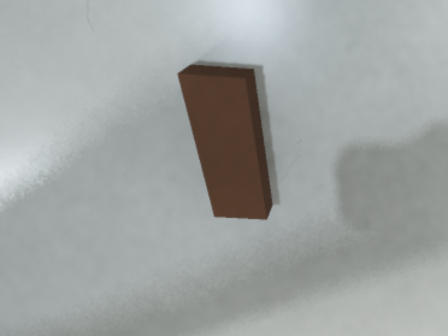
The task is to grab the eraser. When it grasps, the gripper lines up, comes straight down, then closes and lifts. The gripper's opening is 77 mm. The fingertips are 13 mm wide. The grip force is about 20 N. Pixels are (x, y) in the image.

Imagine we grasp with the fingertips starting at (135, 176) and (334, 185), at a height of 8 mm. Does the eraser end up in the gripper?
Yes
